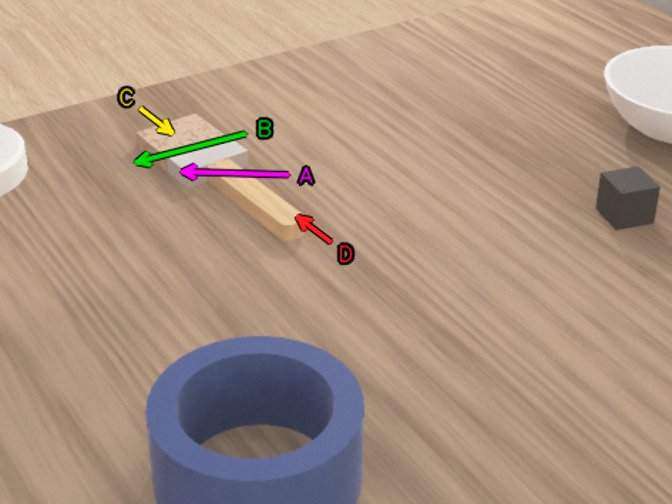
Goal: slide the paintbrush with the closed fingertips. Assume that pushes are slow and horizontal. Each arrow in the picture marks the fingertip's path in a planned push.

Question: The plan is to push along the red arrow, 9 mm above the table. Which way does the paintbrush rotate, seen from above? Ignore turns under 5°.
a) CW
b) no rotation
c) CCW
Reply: b
